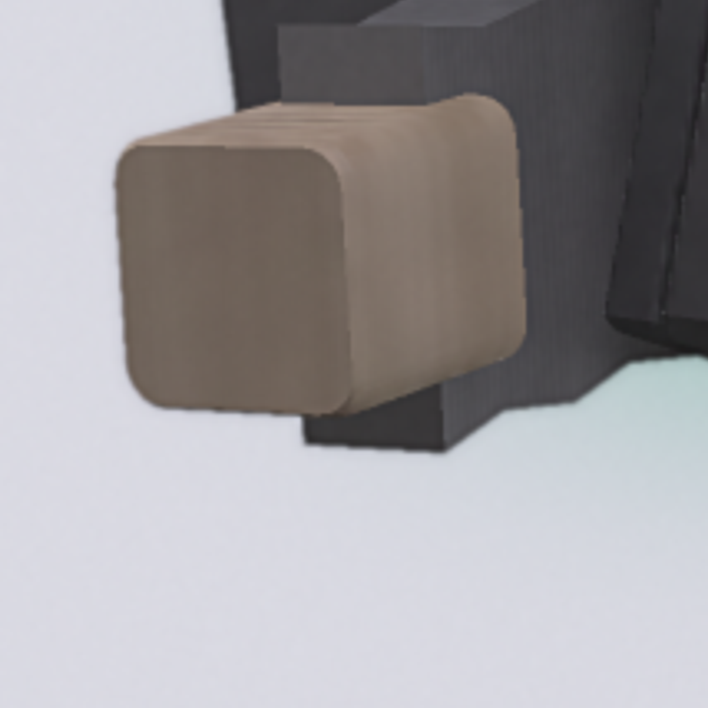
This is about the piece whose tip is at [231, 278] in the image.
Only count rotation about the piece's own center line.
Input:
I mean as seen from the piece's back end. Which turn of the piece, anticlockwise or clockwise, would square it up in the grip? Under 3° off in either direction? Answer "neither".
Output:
anticlockwise
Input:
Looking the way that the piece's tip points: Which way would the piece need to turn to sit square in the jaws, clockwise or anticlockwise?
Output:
anticlockwise
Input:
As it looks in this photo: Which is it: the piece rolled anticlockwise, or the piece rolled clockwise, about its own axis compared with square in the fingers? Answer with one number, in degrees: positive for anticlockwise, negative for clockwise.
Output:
5
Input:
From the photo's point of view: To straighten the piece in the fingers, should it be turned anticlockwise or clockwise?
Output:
clockwise
